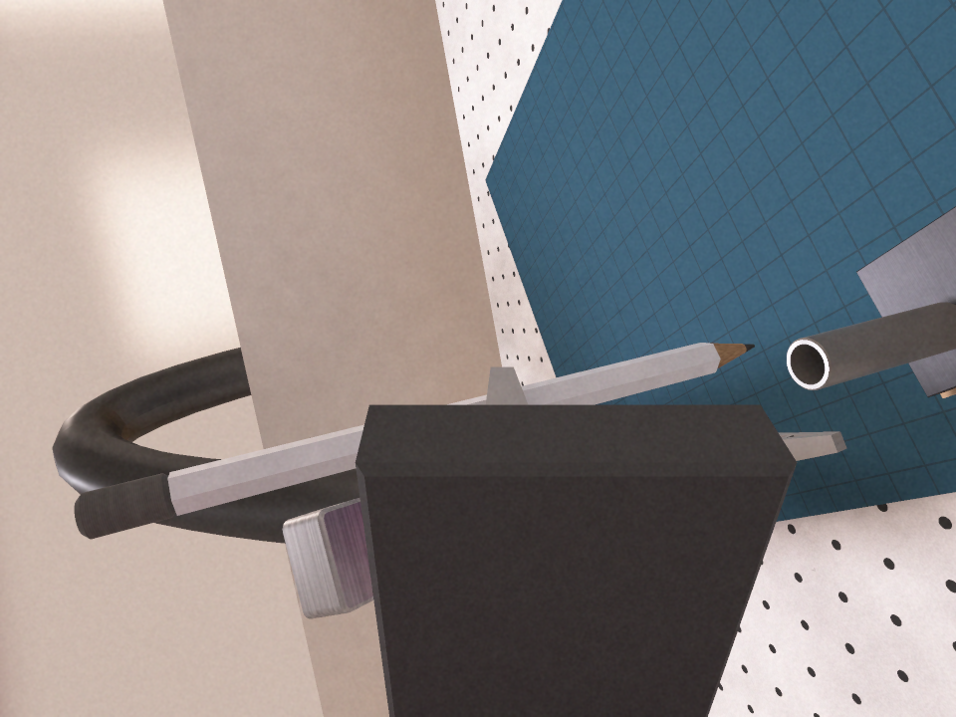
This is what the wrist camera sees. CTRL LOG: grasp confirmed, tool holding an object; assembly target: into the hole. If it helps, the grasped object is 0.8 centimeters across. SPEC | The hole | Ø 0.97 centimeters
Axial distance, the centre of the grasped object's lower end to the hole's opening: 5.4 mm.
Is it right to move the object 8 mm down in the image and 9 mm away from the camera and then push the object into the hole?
No. That move goes the wrong way. Move the object 8 mm down in the image and 9 mm toward the camera. Then guide it straight in.
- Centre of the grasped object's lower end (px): [753, 345]
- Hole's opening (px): [806, 364]
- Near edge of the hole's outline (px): [823, 360]
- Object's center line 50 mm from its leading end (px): [575, 391]
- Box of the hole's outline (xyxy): [790, 344, 824, 384]
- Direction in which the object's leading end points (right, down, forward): [0.92, -0.21, 0.33]
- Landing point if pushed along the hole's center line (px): [770, 341]
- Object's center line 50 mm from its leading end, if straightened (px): [575, 391]
